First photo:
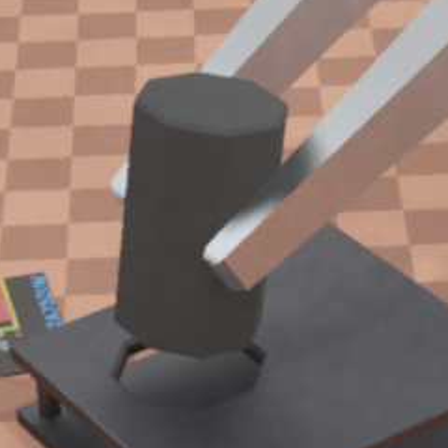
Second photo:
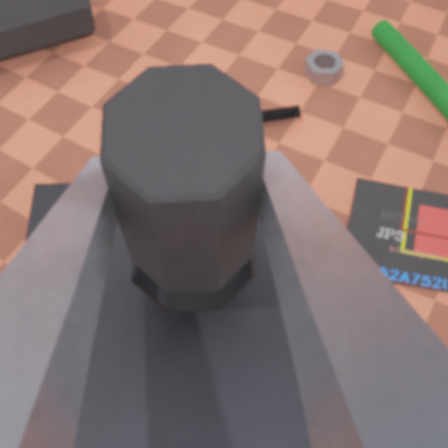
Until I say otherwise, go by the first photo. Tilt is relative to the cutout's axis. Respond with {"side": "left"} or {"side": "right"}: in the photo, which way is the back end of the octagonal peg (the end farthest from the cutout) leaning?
{"side": "right"}
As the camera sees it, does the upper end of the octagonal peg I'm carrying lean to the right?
Yes
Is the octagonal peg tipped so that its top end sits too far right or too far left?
right
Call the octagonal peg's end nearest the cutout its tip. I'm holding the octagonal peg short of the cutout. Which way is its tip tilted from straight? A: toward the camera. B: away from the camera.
A
